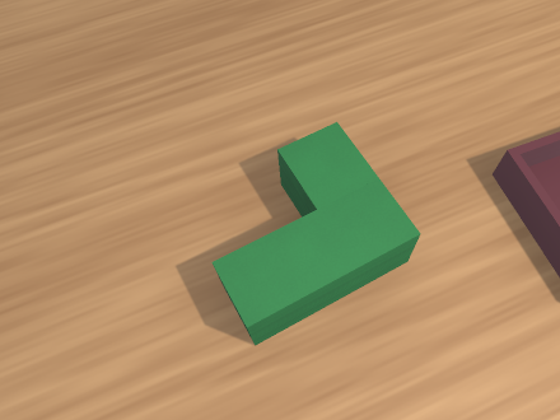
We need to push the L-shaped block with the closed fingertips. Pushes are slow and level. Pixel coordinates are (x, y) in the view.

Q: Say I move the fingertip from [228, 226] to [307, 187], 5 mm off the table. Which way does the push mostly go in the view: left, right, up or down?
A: right

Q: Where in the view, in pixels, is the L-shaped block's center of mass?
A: [320, 236]

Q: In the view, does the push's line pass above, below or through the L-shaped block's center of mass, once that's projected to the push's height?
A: Above it

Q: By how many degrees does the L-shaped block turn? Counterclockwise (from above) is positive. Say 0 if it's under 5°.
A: -28
